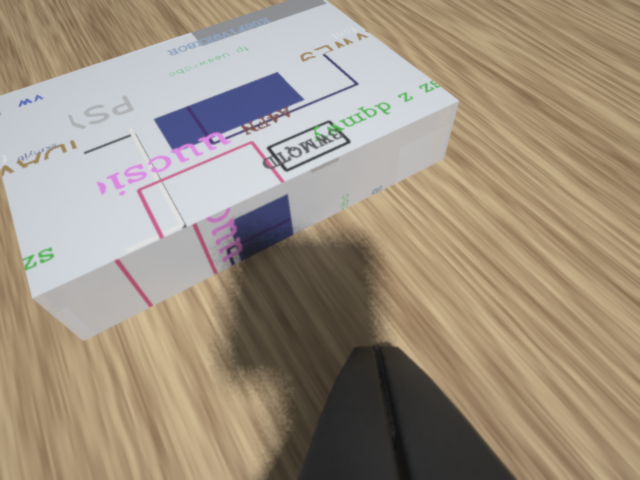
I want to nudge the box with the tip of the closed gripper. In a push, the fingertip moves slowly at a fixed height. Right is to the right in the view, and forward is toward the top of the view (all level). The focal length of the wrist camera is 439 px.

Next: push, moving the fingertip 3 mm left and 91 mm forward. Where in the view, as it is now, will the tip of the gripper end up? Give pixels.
[348, 119]

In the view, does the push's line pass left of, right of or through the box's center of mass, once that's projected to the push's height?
Right of it

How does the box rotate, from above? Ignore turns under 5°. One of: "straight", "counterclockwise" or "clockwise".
counterclockwise
